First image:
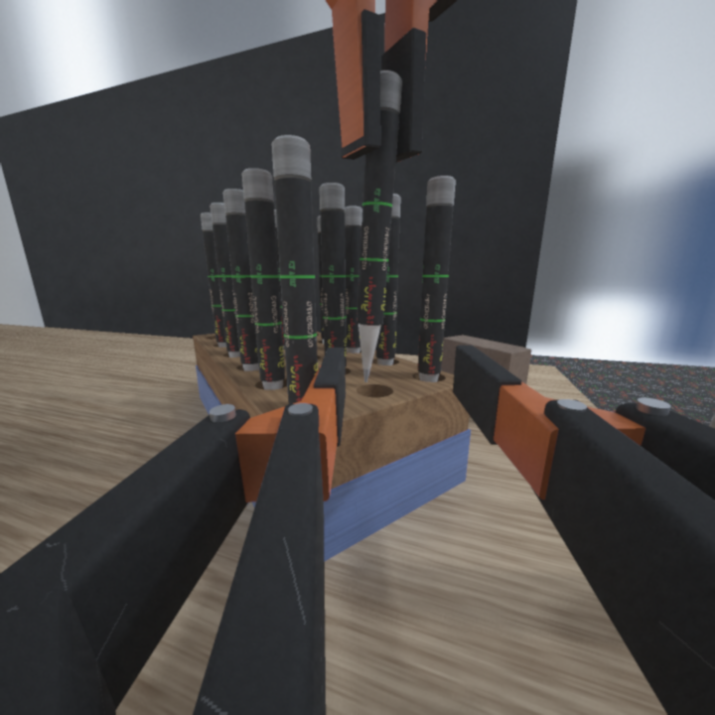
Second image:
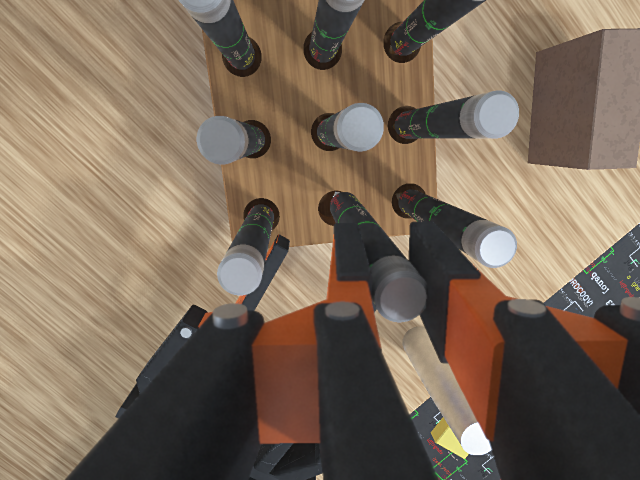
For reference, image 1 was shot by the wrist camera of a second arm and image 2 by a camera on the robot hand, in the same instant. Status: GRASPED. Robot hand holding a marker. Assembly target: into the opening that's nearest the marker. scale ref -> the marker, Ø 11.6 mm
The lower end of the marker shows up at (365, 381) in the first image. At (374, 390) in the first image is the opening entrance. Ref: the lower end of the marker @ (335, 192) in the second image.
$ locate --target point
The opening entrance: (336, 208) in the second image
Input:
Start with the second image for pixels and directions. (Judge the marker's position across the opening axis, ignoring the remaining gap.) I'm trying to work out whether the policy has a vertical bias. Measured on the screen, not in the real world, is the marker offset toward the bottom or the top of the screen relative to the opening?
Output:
Top
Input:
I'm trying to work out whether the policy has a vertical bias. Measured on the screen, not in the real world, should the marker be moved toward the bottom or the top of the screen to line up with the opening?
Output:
Bottom
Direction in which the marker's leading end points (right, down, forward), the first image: [-0.05, 0.95, 0.31]
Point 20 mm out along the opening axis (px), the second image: (340, 216)
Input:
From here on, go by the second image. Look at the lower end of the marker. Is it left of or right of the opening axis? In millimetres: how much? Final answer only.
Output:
0.3 mm left
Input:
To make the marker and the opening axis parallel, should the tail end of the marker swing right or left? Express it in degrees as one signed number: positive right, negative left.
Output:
-1.2
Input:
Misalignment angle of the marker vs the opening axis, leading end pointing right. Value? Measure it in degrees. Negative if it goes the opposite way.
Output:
-1.2
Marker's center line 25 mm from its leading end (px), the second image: (343, 204)
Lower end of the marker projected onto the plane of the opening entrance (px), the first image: (365, 385)
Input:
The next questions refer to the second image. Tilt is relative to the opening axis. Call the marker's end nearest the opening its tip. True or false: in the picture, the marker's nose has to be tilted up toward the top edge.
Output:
False
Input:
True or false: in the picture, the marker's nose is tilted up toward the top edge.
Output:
True
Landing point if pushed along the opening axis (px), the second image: (335, 192)
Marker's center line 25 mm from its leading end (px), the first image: (369, 329)
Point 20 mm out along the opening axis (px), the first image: (375, 346)
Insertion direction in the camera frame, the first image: [0.00, 0.97, 0.26]
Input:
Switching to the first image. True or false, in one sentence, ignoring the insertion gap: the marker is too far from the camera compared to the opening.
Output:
True, it is too far from the camera.
